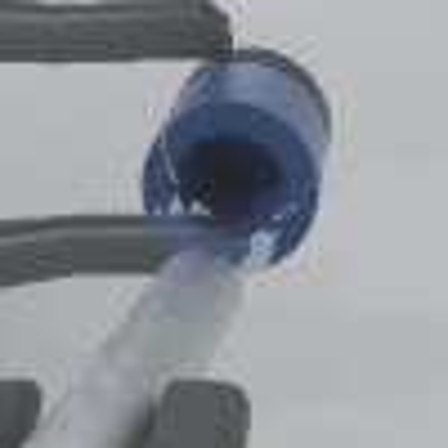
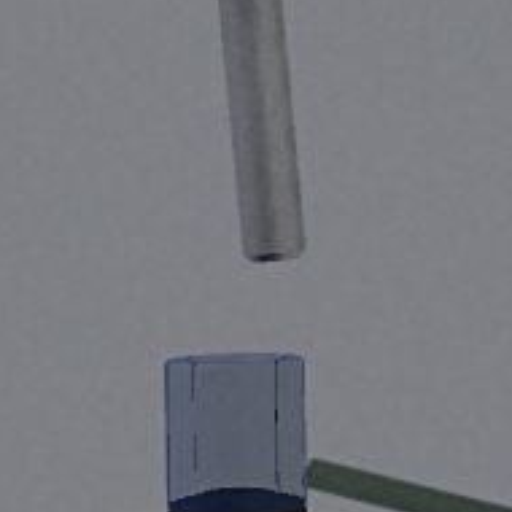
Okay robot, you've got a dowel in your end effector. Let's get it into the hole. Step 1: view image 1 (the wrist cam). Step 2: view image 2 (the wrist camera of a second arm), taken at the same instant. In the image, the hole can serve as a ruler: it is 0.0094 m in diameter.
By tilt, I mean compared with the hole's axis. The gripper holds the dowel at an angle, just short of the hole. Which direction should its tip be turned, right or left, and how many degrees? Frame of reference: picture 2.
Left, 4 degrees

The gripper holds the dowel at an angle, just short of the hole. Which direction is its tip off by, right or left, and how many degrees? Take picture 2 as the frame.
Right, 4 degrees

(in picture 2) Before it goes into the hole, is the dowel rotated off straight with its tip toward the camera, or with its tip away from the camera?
It's rotated with its tip away from the camera.

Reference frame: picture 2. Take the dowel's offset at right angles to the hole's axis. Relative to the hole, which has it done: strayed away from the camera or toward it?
toward

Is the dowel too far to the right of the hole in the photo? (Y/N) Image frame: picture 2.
Y

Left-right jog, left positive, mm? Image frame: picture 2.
5 mm
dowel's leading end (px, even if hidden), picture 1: x=201, y=288
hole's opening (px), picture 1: x=229, y=190
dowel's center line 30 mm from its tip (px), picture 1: x=124, y=402
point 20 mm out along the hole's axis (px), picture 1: x=204, y=260
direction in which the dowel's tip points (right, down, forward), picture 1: [0.19, -0.03, 0.98]
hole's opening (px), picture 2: x=234, y=358
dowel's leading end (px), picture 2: x=275, y=260
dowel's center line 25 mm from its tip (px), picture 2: x=253, y=36
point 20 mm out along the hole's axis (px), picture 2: x=230, y=181
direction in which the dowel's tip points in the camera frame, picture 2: [0.10, 1.00, 0.01]
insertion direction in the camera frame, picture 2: [0.02, 1.00, -0.04]
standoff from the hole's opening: 11 mm
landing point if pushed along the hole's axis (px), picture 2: x=277, y=358
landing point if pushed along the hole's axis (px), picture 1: x=214, y=248
